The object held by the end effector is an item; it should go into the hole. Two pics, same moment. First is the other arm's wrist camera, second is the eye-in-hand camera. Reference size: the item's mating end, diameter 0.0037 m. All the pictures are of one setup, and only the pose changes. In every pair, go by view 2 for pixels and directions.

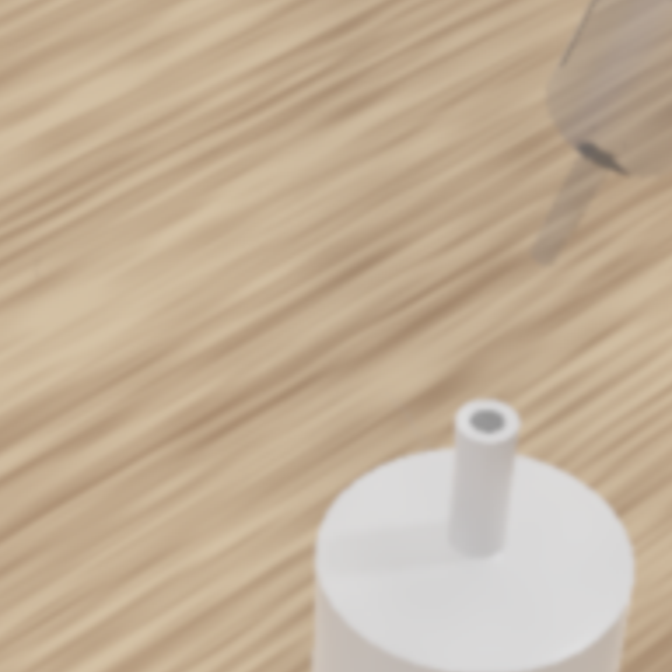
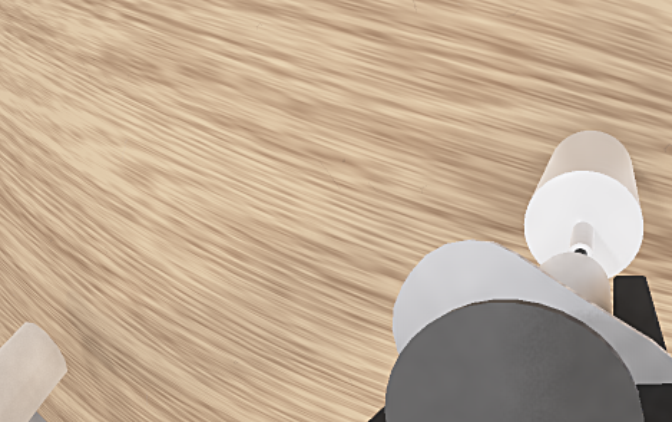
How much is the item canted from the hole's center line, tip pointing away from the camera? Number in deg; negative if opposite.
18.4
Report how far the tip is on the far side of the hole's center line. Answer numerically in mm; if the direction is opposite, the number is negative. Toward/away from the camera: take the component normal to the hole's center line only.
-4.8
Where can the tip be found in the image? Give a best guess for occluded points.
(576, 278)

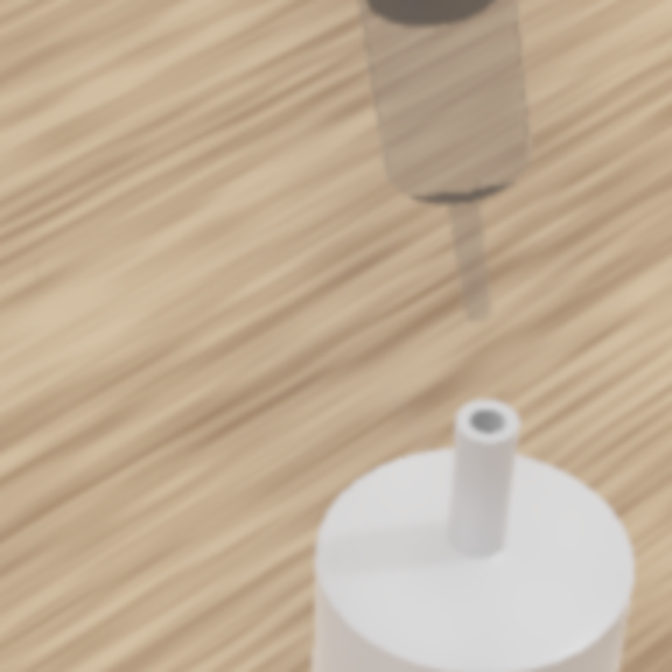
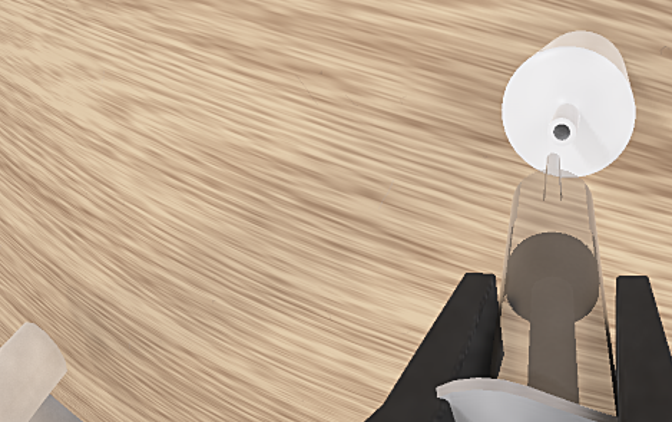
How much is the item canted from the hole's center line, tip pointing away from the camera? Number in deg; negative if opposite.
-6.3
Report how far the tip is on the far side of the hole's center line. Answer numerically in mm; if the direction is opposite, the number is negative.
2.8
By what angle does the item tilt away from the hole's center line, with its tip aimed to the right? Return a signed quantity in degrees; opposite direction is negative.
-7.4
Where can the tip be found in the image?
(553, 158)

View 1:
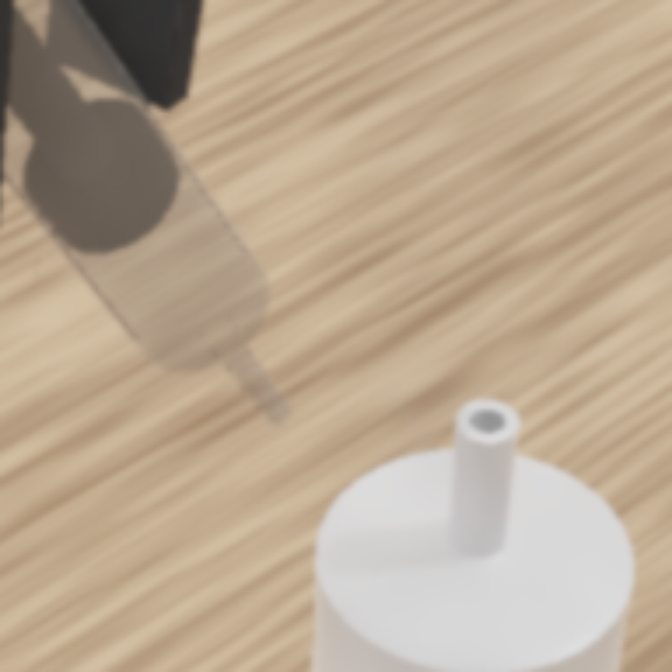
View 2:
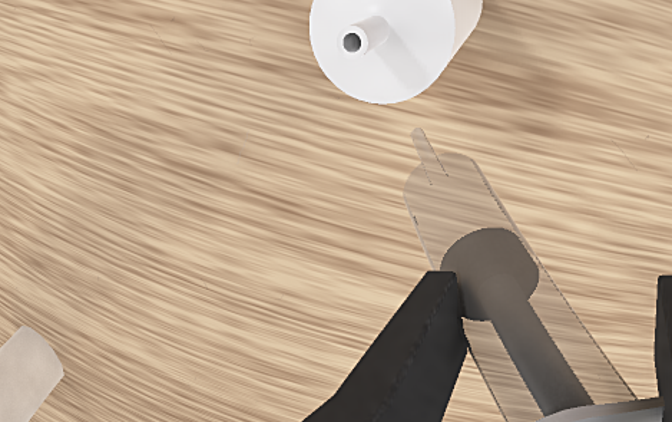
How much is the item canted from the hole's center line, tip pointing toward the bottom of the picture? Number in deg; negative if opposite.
-13.4
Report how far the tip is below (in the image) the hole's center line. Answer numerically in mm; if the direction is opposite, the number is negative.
19.9
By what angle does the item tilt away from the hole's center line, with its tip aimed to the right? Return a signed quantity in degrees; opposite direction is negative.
-23.2
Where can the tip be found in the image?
(417, 133)

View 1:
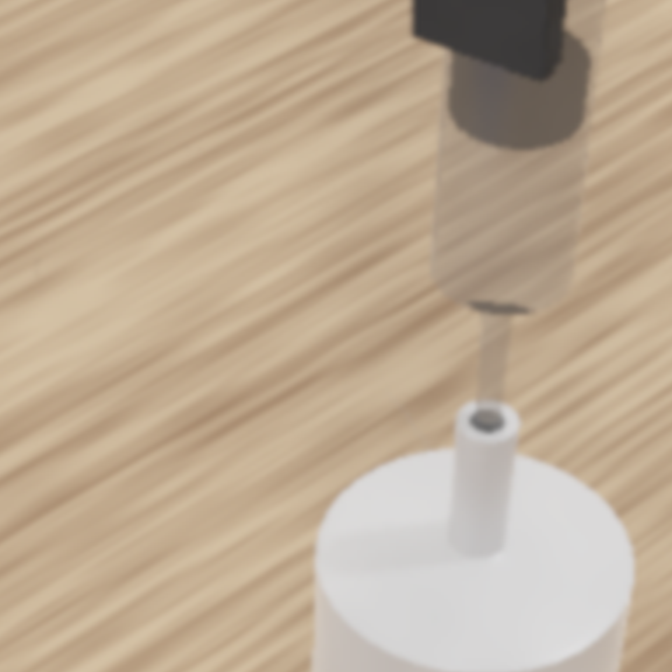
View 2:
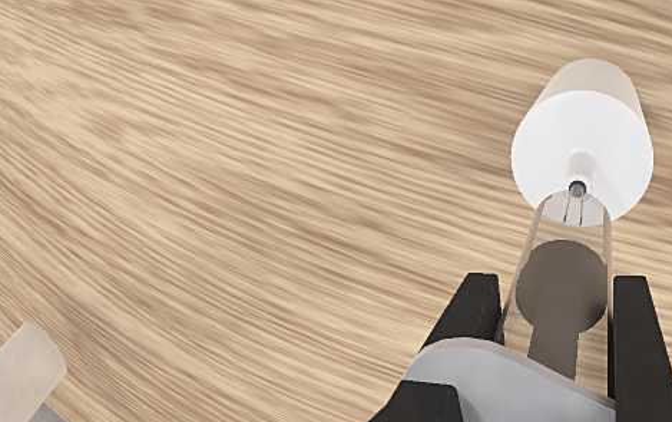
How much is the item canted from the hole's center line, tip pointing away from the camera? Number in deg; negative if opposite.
0.0
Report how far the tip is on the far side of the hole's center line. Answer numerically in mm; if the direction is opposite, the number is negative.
0.0
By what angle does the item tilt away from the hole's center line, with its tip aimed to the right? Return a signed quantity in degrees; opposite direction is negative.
0.0
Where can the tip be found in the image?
(577, 190)

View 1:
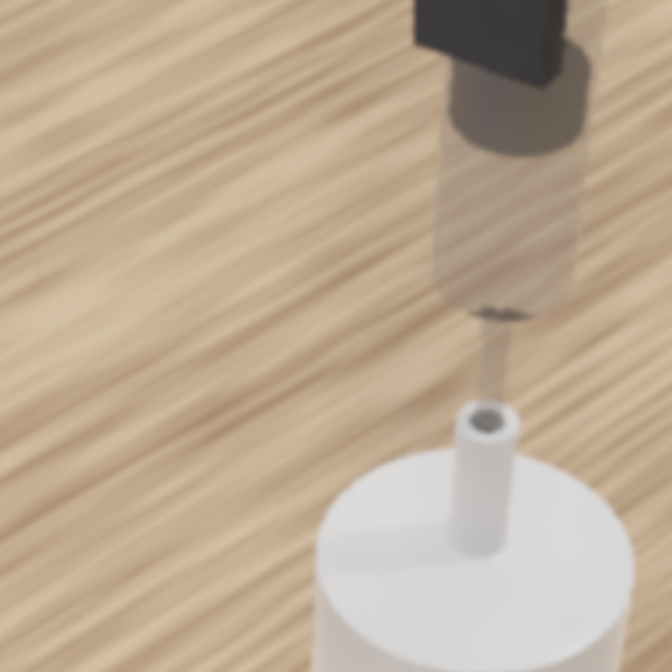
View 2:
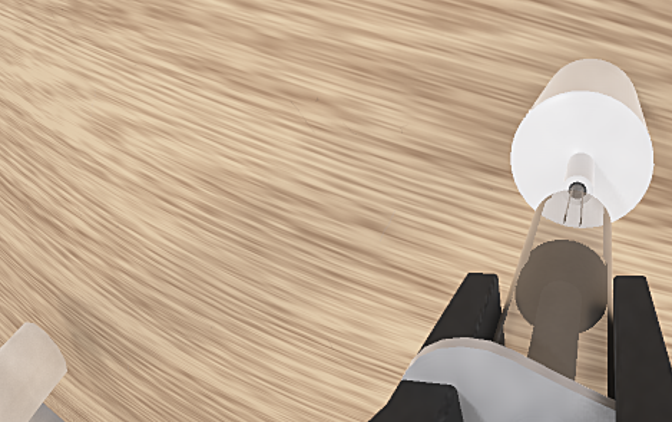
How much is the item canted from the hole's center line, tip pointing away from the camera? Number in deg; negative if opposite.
0.0
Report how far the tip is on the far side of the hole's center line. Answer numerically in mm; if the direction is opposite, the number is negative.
-0.1
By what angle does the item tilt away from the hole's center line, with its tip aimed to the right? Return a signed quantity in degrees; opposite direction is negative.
0.0
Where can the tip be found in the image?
(577, 190)

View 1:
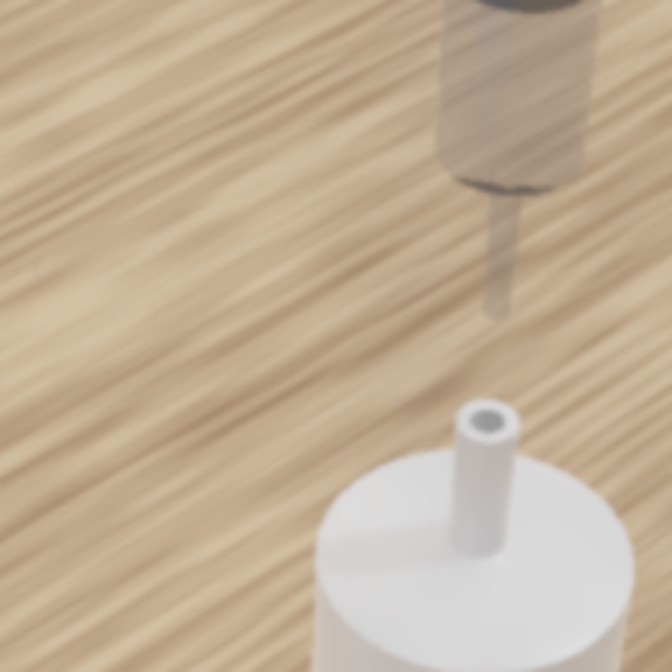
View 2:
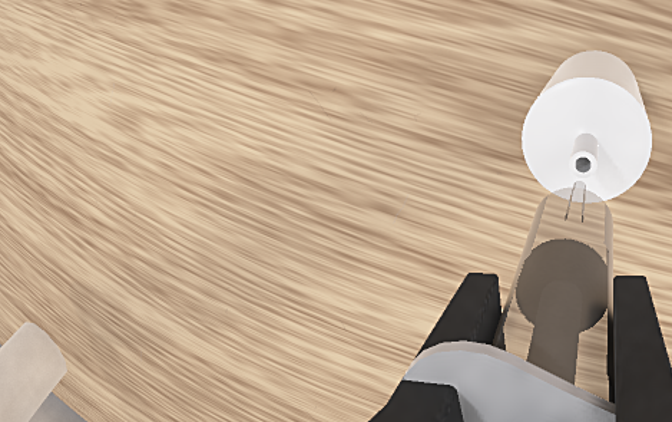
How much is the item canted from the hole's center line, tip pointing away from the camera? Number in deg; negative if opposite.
-0.6
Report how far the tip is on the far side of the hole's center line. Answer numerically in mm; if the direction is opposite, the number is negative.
0.2
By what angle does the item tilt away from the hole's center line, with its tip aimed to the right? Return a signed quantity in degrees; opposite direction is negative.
0.2
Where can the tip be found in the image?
(579, 186)
